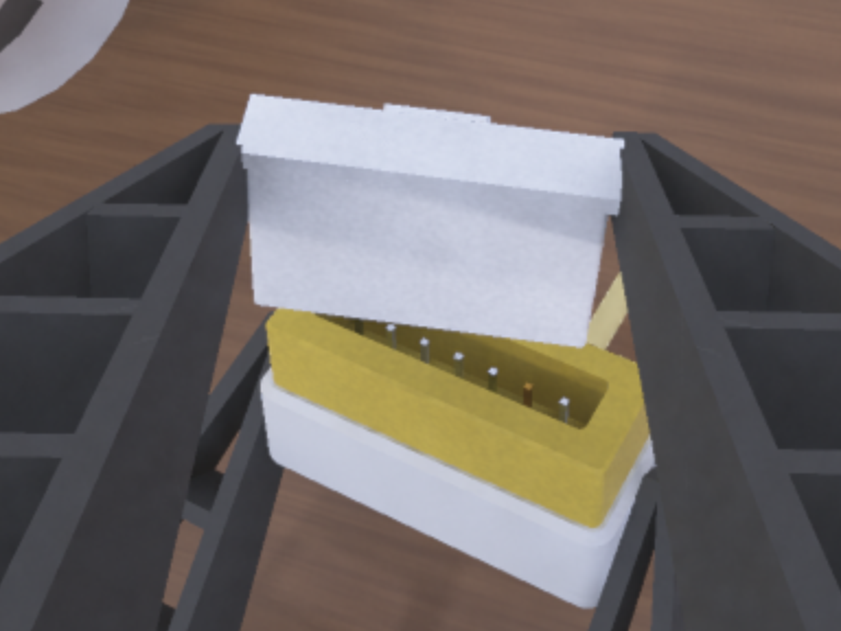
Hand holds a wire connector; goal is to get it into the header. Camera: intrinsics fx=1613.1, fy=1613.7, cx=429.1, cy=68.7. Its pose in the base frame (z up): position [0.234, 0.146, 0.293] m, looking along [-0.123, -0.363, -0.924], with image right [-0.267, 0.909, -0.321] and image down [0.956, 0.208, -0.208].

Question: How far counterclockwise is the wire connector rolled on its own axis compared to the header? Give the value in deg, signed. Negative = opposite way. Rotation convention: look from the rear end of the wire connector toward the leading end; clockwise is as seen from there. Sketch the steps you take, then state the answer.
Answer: Across its leading end, its midline runs from [260, 278] to [587, 321]
Matched to the header, that would run from [283, 234] to [571, 370]
So it's rolled about 21° counterclockwise
So: 21
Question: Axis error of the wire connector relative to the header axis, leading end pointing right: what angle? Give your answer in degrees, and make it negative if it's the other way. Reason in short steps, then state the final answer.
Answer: Leading end at [422, 300]
20 mm back along its center line: [430, 162]
If it were straight, that would be at [418, 154]
The difference has a component of 11.8 px right
At about 11.17 px/mm, that's 11.8 / 11.17 = 1.1 mm
Its rear end leans asin(1.1 / 20) = 3° that way, so its leading end points left
So: -3
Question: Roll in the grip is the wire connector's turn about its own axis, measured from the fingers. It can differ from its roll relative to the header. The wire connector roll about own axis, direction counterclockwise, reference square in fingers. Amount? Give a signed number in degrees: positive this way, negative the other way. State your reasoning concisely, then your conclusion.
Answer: Across its leading end, its midline runs from [260, 278] to [587, 321]
Square in the fingers, that would run from [257, 294] to [587, 306]
So it's rolled about 7° clockwise
So: -7
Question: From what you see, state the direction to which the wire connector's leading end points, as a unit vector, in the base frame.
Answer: [0.61, -0.14, -0.78]
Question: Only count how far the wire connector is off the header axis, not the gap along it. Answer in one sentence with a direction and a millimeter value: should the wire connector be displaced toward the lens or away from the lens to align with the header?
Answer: It should be displaced 6.2 mm away from the lens.
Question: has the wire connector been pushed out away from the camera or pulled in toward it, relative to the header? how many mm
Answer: pulled in toward the camera, 6.2 mm
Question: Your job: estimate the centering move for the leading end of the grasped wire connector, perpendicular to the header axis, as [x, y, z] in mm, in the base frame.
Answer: [-5.5, 0.6, -4.5]
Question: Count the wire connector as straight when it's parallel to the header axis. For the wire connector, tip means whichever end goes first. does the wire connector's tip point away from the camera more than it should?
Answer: yes
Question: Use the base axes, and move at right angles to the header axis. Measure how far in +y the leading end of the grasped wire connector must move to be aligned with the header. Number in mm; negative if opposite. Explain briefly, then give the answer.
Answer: Move right ≈ 3.6 mm, along [-0.29, 0.91, -0.31]
Move away from the camera ≈ 6.2 mm, along [-0.72, -0.42, -0.55]
y: 3.6 × 0.91 + 6.2 × -0.42 = 0.7 mm
So: 0.7
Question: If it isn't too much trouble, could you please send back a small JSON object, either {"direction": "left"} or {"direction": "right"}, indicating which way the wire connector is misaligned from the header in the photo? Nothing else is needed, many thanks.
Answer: {"direction": "left"}
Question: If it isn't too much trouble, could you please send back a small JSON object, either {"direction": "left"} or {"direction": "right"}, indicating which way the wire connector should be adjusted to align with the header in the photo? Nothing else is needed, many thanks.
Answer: {"direction": "right"}
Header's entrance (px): [458, 347]
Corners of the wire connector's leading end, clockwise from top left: [267, 252], [589, 294], [585, 349], [252, 305]
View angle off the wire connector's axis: 37°
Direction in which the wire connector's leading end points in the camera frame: [-0.04, 0.71, 0.70]
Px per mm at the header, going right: 9.3
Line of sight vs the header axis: 39°
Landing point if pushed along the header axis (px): [425, 395]
